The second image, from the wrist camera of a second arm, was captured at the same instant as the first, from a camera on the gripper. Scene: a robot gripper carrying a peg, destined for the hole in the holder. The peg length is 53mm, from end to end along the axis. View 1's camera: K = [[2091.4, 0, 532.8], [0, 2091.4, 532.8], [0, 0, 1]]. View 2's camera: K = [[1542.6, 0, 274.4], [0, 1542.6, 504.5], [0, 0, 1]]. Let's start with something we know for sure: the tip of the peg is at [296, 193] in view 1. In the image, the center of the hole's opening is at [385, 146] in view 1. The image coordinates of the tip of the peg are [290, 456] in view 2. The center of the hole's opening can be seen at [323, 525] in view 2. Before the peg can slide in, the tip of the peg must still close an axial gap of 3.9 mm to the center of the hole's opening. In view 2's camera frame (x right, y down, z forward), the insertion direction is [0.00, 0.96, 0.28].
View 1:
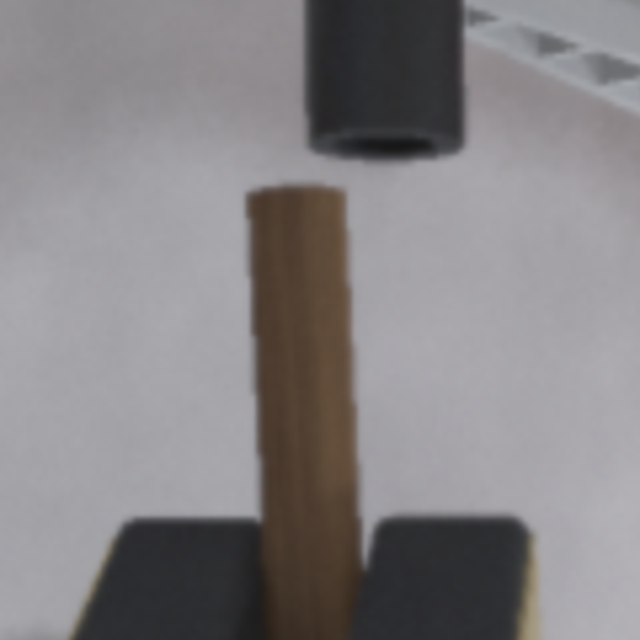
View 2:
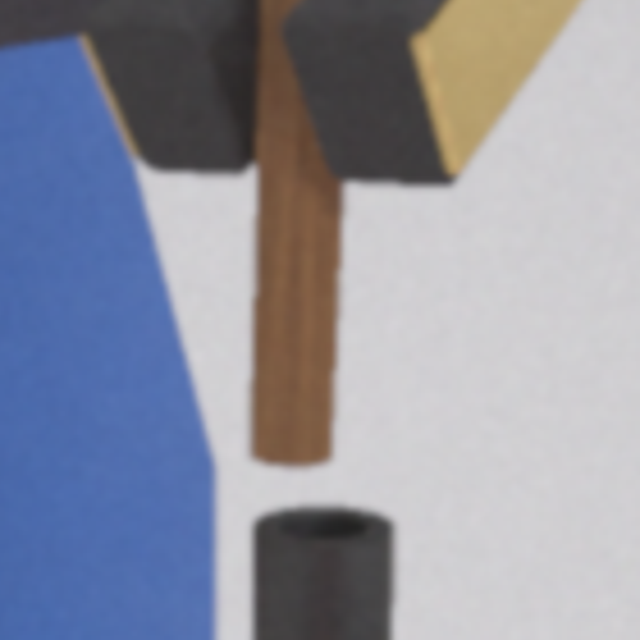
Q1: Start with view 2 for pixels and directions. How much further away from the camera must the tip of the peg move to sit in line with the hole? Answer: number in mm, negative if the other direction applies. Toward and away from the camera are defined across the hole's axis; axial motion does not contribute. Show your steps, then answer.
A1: View 2: leading end at [290, 456], hole at [323, 525]
View 1: leading end at [296, 193], hole at [385, 146]
Let g be the gap along the axis, d the offset away from view 2's camera, and s the offset to the right in view 2
s ≈ -2.6 mm
In view 2 it looks 5.5 mm out along the axis: 0.96 g + 0.29 d = 5.5
In view 1 it looks -6.1 mm across the axis (right is positive): -0.66 d + 0.75 s = -6.1
Solving: g = 3.8 mm, d = 6.3 mm
Final answer: -6.3
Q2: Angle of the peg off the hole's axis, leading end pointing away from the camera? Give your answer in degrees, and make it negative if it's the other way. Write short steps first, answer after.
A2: If it were straight, the peg would be seen about 75° from end-on
It's seen about 74° from end-on
Its rear end leans 75 - 74 = 1° closer to the camera, so its leading end points farther from the camera
Final answer: +1
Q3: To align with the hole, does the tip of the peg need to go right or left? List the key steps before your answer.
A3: Leading end at [290, 456], hole at [323, 525]
Gap along the axis ≈ 3.9 mm
Pushed straight in, it lands at [290, 502]
Its miss has a component of 33.4 px left
Scale that way ≈ 12.67 px/mm
Offset = 33.4 / 12.67 = 2.6 mm
Final answer: Right
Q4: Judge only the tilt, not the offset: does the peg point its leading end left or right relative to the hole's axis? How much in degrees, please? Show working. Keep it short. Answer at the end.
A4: Leading end at [290, 456]
20 mm back along its center line: [299, 203]
If it were straight, that would be at [291, 203]
The difference has a component of 8.4 px right
At about 13.09 px/mm, that's 8.4 / 13.09 = 0.6 mm
Its rear end leans asin(0.6 / 20) = 2° that way, so its leading end points left
Final answer: 2° left
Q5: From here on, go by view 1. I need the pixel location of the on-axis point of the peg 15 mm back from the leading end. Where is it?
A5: [306, 414]
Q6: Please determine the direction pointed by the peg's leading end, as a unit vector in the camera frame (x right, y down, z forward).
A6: [-0.05, -1.00, 0.02]
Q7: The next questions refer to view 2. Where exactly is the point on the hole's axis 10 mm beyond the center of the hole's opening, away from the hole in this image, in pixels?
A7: [325, 398]
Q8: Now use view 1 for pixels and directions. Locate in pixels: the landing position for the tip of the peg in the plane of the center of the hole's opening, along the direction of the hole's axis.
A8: [295, 137]
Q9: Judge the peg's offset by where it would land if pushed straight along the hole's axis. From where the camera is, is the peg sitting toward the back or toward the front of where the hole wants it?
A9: front
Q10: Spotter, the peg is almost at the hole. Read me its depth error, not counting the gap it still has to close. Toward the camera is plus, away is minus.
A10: +2.8 mm
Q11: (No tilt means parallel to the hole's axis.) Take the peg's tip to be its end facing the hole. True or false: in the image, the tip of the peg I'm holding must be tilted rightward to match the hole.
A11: True
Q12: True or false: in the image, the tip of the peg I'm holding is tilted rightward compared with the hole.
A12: False
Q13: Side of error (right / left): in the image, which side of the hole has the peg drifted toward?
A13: Left
